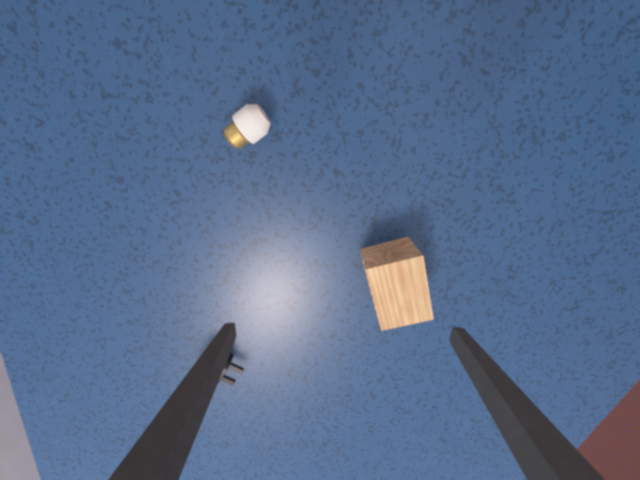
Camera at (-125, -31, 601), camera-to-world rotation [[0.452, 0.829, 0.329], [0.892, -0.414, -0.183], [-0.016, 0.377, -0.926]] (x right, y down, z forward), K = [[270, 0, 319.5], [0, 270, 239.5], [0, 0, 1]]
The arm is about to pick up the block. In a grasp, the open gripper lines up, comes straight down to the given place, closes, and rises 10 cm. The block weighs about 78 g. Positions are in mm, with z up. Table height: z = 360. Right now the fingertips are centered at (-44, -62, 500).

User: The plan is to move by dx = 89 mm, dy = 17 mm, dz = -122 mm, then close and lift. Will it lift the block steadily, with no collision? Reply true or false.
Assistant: true

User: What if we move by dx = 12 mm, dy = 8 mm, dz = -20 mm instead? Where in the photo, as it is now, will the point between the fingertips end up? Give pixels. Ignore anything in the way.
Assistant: (362, 316)

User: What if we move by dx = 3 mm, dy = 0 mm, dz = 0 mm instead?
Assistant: (345, 336)

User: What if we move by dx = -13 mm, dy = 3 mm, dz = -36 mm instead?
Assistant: (334, 270)

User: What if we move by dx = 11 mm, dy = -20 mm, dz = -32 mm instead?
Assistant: (317, 318)
